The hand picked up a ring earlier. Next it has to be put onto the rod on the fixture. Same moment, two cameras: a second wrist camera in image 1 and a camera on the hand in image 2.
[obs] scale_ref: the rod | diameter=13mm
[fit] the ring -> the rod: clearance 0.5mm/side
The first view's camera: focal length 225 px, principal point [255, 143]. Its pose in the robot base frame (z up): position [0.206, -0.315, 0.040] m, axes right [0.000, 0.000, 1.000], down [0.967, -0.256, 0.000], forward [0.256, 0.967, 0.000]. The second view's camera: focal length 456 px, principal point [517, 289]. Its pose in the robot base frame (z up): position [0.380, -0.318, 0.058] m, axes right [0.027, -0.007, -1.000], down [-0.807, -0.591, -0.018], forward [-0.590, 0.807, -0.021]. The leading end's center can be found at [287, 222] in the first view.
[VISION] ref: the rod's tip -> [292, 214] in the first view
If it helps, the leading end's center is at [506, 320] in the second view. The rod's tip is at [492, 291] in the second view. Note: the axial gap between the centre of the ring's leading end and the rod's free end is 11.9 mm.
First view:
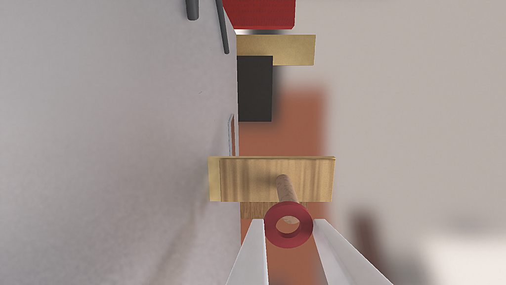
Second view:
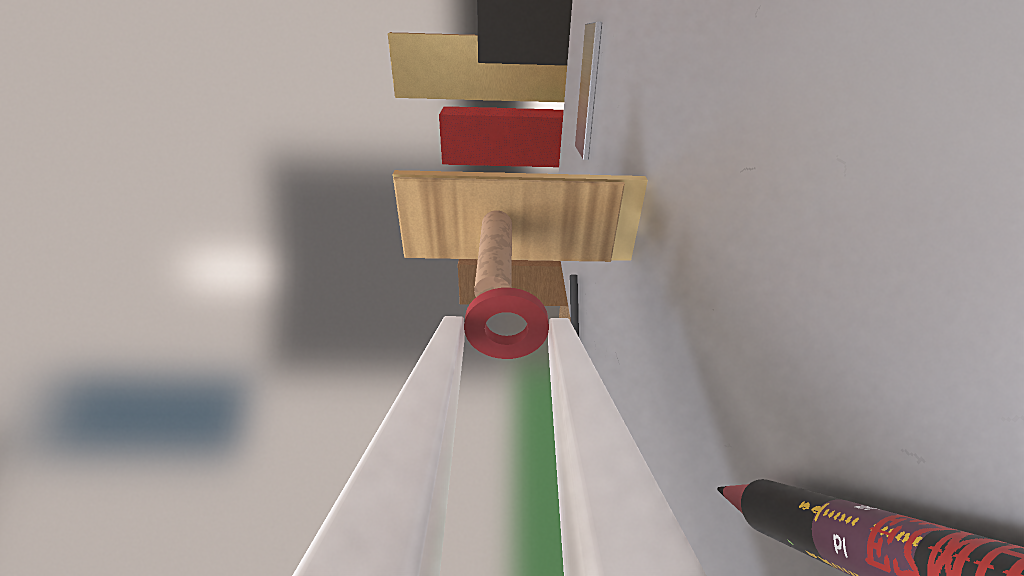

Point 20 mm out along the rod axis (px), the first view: [298, 235]
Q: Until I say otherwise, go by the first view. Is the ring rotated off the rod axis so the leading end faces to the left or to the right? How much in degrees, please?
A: 0 degrees
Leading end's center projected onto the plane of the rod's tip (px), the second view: [507, 298]
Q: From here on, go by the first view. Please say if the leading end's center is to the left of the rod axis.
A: Yes
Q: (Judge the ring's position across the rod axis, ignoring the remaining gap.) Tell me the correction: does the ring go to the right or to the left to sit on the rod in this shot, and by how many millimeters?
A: To the right, 4.1 millimeters
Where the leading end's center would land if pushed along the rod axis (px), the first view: [284, 211]
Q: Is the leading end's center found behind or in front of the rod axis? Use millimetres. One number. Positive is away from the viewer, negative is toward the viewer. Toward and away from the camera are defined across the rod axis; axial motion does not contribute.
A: -3.8
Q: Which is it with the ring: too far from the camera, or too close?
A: Too close to the camera, 3.8 mm.
